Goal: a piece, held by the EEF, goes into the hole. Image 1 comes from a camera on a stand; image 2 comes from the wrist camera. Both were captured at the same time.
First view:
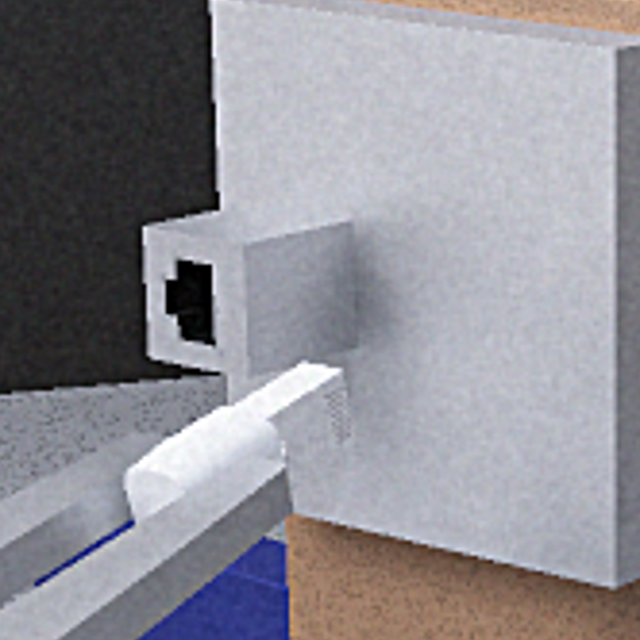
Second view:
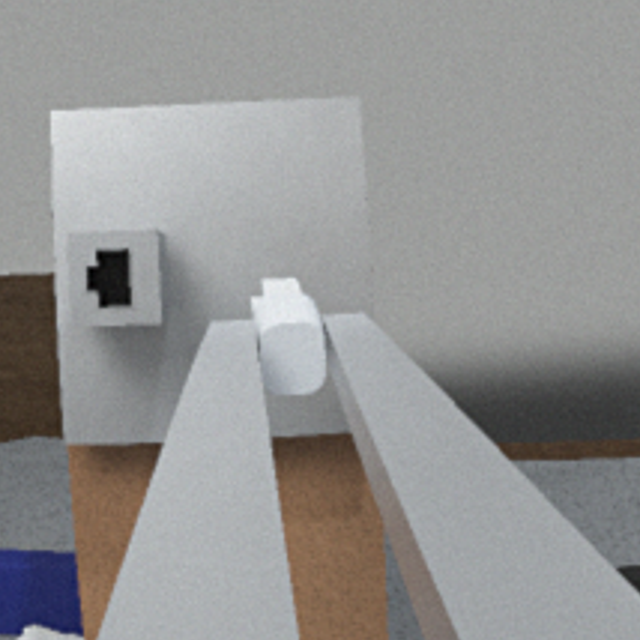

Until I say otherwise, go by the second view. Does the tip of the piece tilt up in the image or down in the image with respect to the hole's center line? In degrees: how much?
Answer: Up, 13.4 degrees
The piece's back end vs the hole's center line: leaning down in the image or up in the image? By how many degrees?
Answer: Down, 13.4 degrees
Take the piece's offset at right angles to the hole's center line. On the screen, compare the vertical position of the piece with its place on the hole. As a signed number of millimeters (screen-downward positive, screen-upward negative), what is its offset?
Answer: +5.5 mm
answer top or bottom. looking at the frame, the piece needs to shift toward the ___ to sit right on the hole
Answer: top
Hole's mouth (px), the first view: (195, 302)
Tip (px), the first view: (332, 403)
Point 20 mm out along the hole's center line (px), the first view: (87, 328)
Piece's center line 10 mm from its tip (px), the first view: (281, 436)
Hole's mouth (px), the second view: (113, 278)
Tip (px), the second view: (280, 307)
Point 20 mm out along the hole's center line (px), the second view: (99, 277)
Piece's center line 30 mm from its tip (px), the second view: (291, 355)
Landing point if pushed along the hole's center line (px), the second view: (277, 306)
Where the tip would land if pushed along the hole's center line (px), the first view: (379, 389)
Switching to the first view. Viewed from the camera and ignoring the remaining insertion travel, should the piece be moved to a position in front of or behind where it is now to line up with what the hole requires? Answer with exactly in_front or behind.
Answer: behind
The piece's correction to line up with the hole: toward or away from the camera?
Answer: Away
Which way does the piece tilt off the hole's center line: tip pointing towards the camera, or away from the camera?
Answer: Towards
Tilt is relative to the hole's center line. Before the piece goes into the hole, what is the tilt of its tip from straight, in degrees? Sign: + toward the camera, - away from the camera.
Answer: +4.7°
